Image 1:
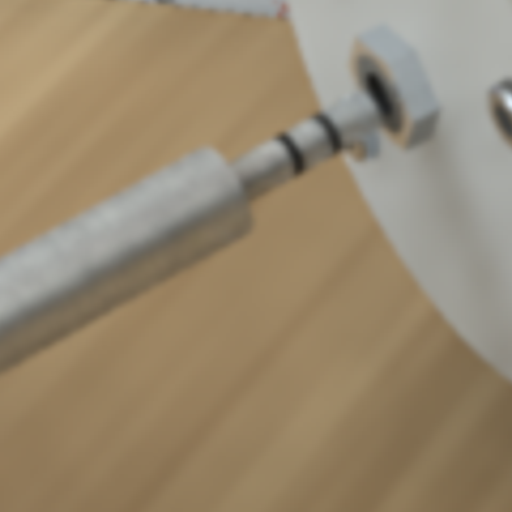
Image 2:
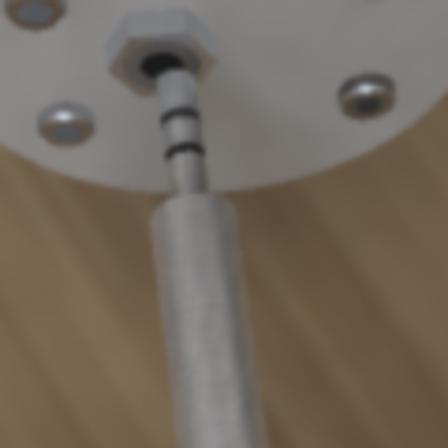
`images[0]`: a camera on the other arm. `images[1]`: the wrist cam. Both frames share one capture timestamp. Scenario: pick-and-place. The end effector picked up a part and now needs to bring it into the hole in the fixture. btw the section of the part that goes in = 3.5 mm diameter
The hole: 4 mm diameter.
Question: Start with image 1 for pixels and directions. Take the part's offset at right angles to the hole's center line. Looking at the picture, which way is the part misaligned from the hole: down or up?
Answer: Down
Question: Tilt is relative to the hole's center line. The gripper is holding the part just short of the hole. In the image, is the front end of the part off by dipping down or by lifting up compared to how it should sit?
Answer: up
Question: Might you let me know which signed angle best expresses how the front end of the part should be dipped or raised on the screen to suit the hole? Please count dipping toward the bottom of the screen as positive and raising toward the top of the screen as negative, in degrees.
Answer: +2°
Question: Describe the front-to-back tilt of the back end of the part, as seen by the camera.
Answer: Leaning toward the camera
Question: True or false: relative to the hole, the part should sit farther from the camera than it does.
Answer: True
